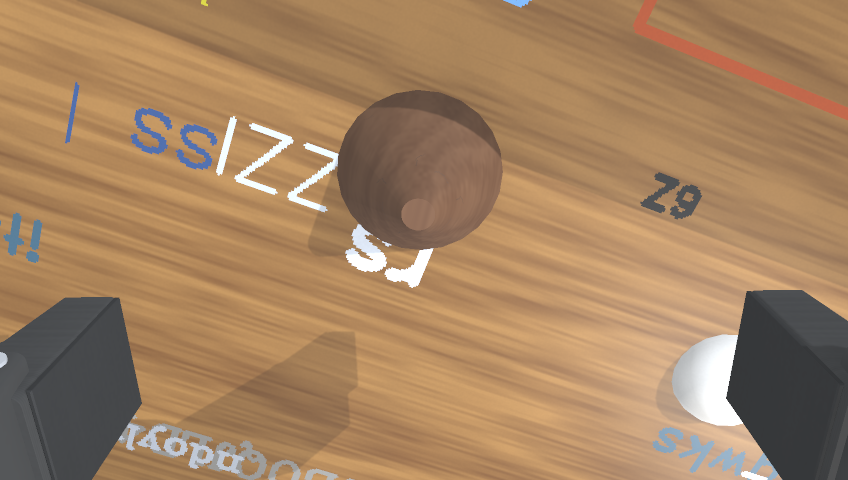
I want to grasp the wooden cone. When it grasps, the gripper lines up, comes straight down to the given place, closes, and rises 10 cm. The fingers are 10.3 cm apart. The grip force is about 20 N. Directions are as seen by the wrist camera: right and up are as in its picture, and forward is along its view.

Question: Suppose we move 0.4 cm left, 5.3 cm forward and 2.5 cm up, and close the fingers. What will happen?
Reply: The fingers miss it, and close on air.
